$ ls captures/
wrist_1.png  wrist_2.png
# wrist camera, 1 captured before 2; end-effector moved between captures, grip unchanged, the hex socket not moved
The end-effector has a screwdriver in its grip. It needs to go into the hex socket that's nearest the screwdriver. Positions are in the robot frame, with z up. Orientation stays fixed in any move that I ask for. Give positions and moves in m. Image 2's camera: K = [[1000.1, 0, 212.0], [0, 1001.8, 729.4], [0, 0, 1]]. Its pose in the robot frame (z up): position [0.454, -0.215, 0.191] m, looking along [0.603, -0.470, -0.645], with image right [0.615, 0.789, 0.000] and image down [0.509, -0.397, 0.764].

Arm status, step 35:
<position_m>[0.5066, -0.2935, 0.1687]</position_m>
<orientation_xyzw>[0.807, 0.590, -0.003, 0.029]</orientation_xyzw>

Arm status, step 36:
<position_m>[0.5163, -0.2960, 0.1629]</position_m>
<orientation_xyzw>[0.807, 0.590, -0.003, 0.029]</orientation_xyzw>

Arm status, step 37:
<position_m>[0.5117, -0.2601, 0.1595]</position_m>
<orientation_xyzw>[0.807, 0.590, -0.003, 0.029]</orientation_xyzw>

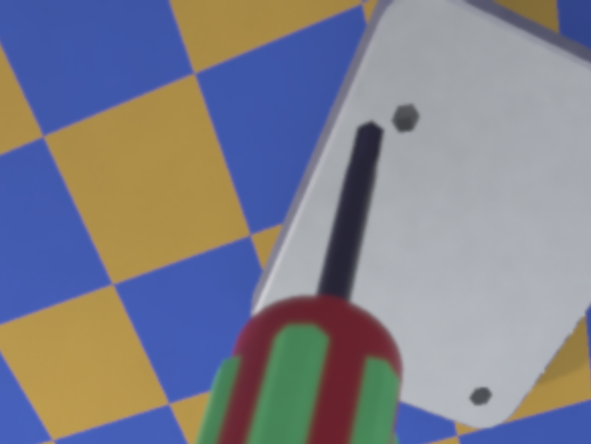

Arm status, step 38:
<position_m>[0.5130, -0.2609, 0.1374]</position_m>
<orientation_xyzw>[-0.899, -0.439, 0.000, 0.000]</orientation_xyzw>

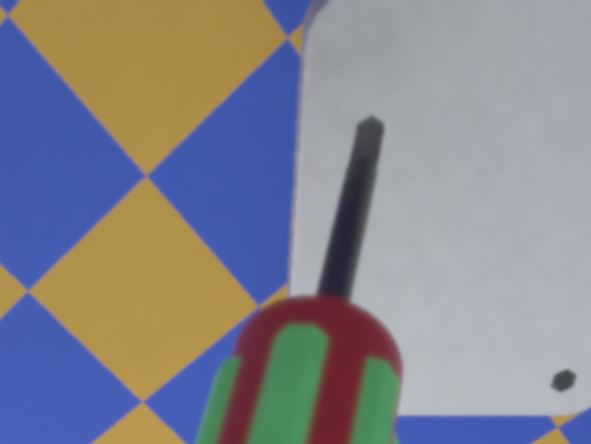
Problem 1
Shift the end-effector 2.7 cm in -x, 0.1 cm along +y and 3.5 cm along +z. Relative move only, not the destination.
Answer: [-0.0270, 0.0010, 0.0350]
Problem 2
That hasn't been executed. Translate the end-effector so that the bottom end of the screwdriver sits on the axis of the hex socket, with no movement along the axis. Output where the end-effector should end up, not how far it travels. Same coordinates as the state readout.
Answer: [0.5161, -0.2617, 0.1374]
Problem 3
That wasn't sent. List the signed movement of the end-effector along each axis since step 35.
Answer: [0.0064, 0.0326, -0.0313]
